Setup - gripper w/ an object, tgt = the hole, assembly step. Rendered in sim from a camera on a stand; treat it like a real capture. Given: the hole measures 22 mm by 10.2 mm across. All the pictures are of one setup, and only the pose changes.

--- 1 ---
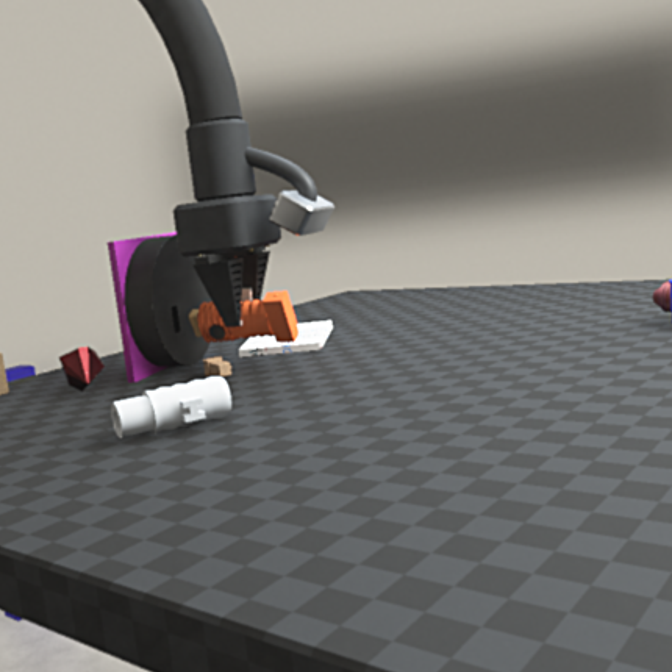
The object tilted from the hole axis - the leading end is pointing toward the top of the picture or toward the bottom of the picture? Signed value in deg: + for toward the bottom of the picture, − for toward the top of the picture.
0
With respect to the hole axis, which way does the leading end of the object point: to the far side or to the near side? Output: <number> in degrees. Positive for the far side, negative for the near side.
0
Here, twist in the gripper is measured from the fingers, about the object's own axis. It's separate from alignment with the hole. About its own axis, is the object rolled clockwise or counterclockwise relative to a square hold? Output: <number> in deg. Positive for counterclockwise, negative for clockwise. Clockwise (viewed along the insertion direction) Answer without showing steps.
25
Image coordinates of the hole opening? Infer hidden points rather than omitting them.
[175, 319]
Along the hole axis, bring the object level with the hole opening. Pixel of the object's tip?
[179, 324]
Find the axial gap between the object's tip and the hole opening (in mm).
14.0 mm

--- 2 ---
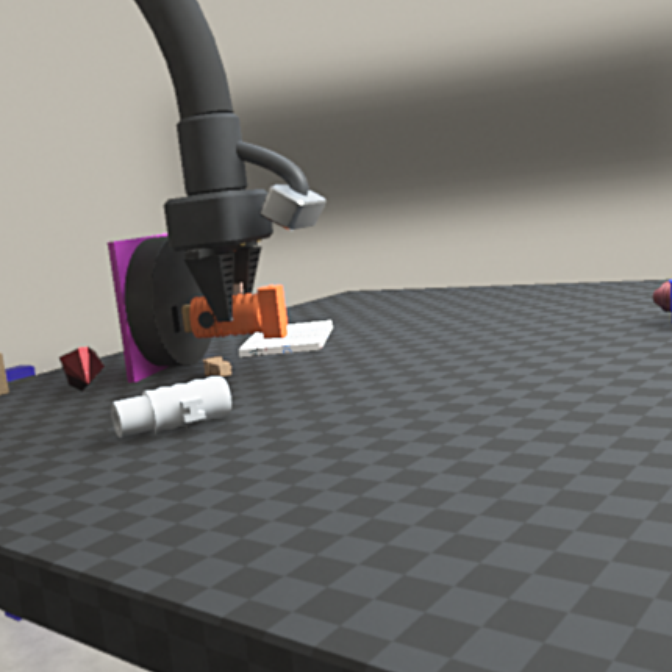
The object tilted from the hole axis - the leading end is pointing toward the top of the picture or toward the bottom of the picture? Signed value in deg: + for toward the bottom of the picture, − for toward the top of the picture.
0
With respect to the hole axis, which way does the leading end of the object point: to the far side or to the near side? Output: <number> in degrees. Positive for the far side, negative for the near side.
0
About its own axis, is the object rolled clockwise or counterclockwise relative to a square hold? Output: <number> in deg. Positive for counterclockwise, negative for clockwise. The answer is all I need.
0
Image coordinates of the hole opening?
[175, 319]
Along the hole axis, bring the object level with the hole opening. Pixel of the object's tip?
[175, 319]
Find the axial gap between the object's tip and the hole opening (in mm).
9.2 mm

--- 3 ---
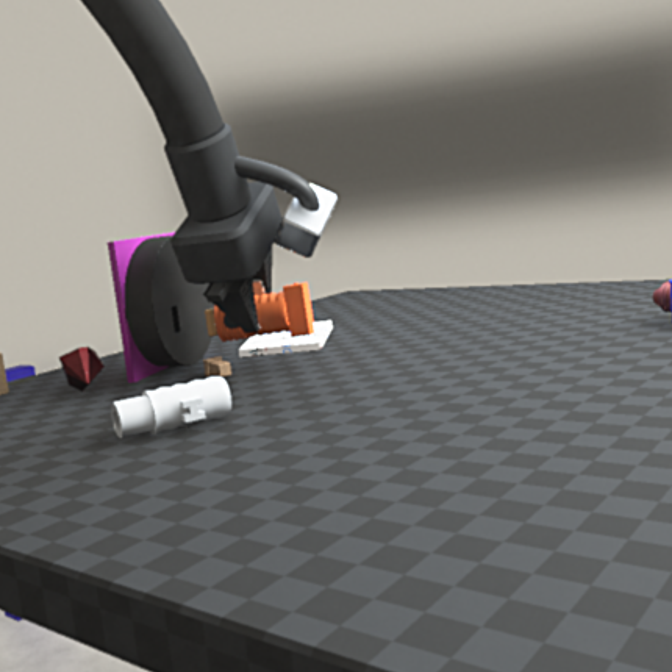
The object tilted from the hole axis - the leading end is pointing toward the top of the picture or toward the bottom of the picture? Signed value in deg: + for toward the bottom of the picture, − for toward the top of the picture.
4
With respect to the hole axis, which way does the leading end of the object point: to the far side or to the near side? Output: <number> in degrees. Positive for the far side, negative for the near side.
-4
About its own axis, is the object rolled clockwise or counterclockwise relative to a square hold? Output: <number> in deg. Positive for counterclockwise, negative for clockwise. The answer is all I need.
-30
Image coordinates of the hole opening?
[175, 319]
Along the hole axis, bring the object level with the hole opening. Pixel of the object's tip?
[177, 325]
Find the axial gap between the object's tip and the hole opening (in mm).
28.6 mm

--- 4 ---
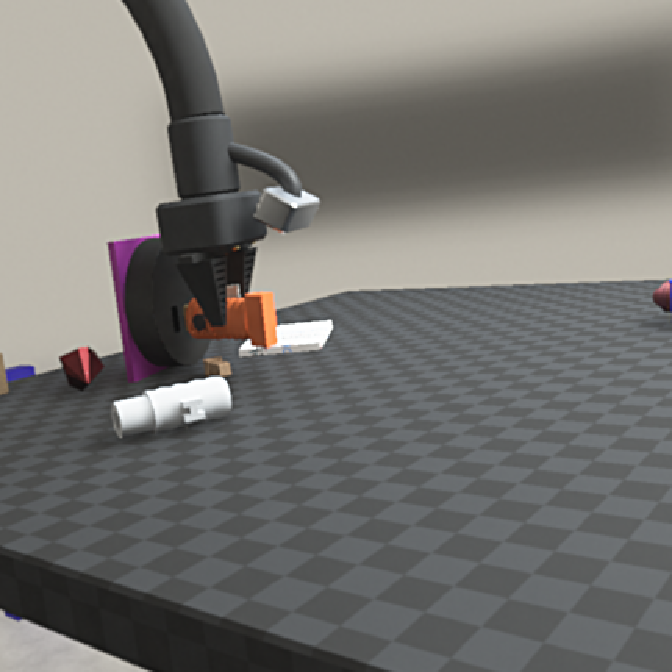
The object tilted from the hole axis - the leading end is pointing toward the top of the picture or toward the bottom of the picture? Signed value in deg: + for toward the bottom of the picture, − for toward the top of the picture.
-4
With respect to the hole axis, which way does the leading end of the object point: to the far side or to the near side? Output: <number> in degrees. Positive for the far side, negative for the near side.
16
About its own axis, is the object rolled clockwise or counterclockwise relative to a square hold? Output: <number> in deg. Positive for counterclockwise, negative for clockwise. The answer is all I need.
0
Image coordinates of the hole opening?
[175, 319]
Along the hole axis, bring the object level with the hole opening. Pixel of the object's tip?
[178, 318]
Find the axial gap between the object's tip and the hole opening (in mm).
9.6 mm

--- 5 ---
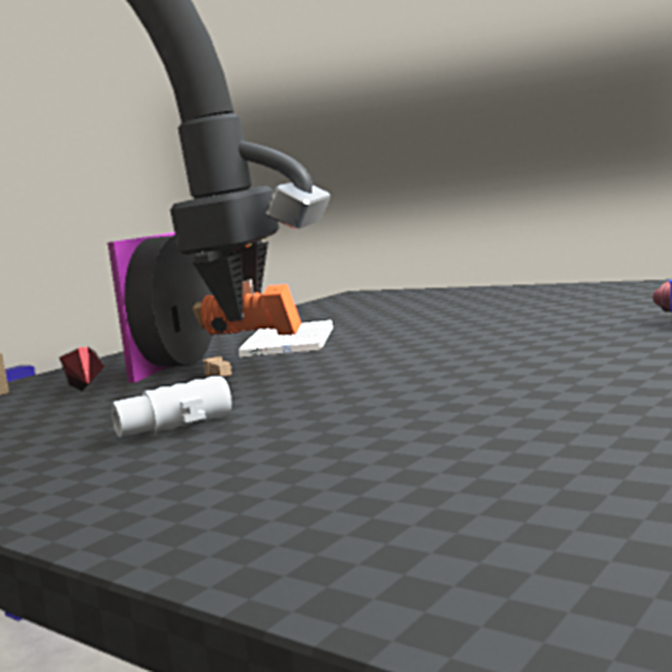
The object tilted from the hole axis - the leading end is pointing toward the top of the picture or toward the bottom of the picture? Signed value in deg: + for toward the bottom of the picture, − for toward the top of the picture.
0
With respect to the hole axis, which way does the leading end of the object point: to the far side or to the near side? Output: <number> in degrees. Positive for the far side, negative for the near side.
4
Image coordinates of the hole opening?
[175, 319]
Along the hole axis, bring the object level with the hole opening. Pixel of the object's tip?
[184, 317]
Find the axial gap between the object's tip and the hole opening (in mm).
13.8 mm

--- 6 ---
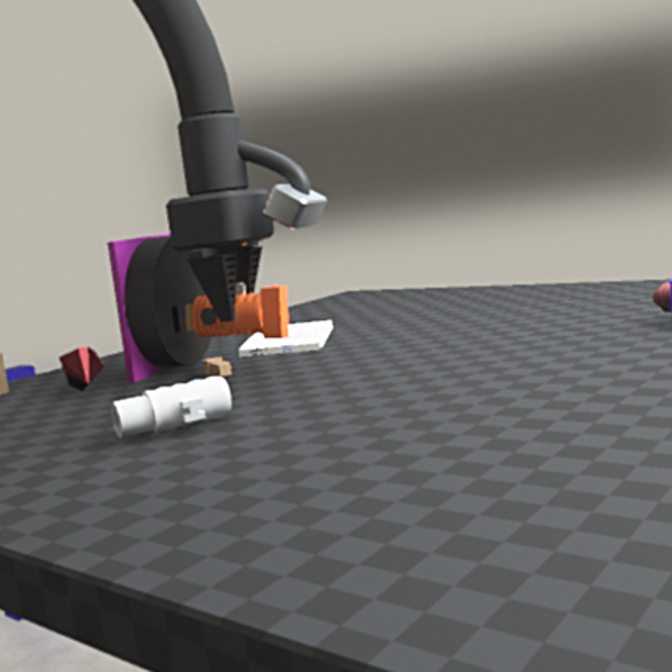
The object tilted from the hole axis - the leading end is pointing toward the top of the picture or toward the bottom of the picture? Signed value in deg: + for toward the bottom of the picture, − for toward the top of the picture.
-1
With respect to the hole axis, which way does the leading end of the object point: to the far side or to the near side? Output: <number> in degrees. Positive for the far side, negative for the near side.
1
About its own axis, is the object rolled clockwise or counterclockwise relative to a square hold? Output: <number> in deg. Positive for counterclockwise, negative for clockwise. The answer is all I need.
-8
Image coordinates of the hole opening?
[175, 319]
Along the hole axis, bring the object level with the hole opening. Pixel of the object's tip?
[177, 318]
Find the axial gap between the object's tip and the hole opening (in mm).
10.6 mm

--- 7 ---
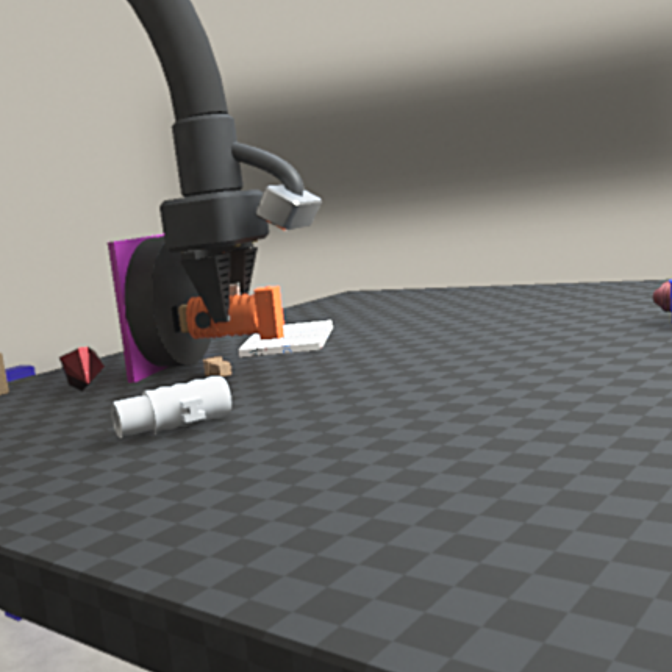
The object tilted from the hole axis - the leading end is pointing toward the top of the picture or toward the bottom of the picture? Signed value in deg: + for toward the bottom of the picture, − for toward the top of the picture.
0
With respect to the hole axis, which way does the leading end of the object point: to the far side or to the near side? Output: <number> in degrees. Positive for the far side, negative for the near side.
0
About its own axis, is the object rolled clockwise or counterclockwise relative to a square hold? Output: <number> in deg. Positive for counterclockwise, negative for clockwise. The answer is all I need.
0
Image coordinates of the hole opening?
[175, 319]
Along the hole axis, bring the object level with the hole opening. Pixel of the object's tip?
[175, 319]
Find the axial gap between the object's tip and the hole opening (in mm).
6.4 mm

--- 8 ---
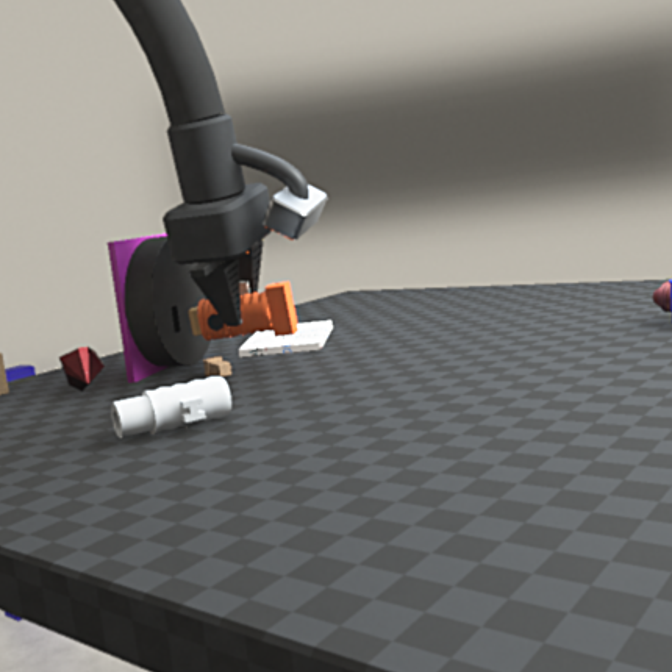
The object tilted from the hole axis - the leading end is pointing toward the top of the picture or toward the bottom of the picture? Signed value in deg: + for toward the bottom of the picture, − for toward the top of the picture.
4
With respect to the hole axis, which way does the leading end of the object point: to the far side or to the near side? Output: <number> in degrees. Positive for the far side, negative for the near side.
-3
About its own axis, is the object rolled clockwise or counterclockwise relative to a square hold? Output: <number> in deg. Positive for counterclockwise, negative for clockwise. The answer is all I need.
-8
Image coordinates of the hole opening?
[175, 319]
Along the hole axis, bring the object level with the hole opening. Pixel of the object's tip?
[176, 323]
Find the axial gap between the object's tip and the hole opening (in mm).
15.0 mm
